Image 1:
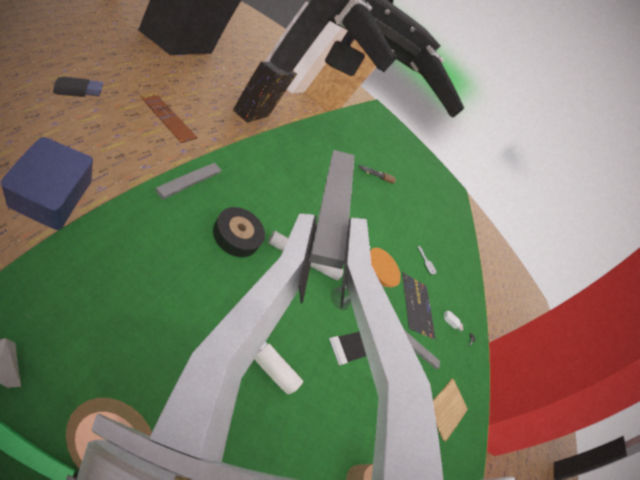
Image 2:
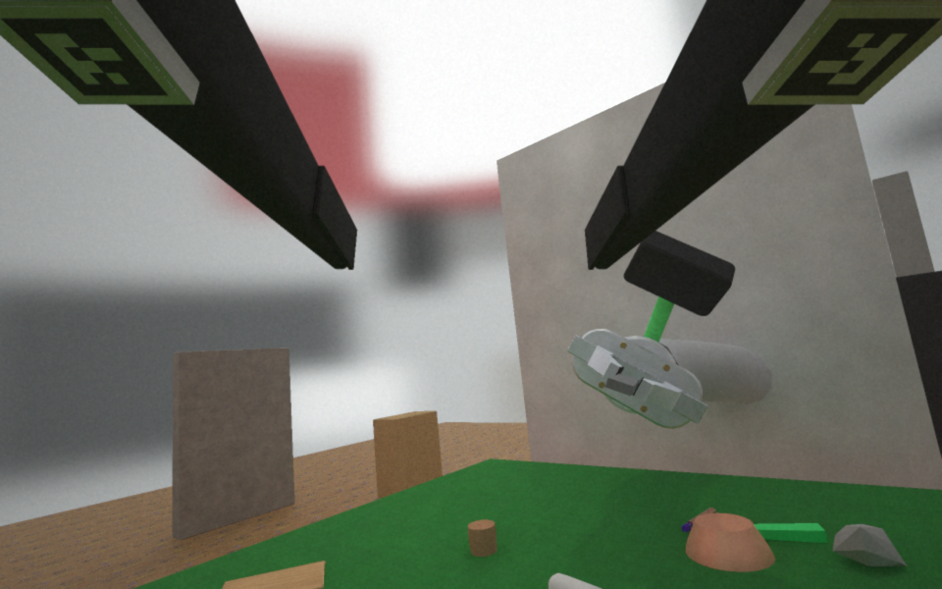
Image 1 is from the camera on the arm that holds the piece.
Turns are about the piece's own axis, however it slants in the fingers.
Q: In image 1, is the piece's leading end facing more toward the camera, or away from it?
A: Away
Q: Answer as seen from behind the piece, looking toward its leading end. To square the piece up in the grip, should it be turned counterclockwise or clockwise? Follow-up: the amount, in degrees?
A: 11.2° counterclockwise
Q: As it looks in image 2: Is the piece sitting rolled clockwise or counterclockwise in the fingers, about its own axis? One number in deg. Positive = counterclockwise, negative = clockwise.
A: +11.2
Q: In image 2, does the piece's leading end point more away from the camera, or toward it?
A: Toward
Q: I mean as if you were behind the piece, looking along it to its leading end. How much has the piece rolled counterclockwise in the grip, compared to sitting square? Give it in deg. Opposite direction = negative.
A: -11.2
